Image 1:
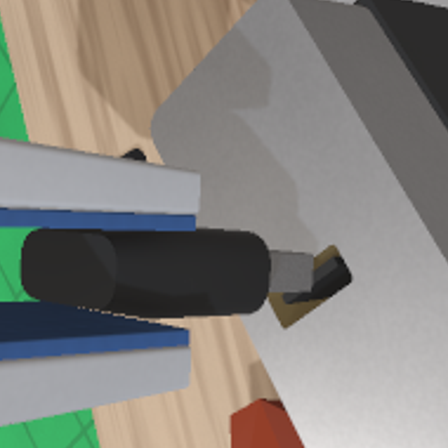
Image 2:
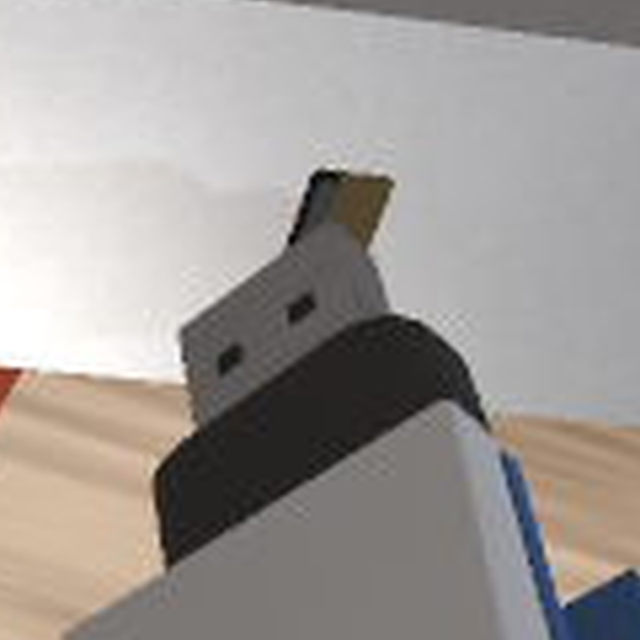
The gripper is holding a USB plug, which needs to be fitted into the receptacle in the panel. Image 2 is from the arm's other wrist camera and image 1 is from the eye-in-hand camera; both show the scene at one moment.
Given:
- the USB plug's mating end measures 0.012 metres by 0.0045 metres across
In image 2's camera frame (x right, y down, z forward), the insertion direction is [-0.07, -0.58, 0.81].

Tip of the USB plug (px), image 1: x=273, y=268
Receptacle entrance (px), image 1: x=308, y=287
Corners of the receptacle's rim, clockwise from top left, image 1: x=265, y=295, x=333, y=242, x=355, y=280, x=283, y=331
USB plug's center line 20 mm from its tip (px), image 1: x=158, y=268
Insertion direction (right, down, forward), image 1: [0.76, -0.05, 0.65]
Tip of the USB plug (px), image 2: x=274, y=294
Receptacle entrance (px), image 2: x=325, y=253
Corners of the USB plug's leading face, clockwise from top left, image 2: x=174, y=329, x=330, y=215, x=377, y=259, x=222, y=370
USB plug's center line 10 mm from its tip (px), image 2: x=301, y=404
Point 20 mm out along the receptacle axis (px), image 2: x=399, y=497
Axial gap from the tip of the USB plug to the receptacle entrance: 3.3 mm
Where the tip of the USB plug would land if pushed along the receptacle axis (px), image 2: x=265, y=258
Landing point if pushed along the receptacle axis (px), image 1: x=290, y=266
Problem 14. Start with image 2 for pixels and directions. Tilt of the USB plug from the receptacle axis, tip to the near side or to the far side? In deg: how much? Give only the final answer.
4° to the far side
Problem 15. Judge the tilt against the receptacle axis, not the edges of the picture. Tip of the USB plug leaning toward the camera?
No
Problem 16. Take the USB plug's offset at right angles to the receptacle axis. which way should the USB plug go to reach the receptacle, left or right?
right
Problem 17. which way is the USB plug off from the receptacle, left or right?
left
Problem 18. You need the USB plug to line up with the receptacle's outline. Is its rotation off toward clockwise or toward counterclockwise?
It's off toward clockwise.
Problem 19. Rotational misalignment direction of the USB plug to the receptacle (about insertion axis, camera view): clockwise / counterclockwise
clockwise
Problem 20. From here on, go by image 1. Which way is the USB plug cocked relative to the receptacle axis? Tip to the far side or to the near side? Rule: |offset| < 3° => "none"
none
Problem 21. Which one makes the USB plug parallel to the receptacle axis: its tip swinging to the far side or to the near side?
Near side
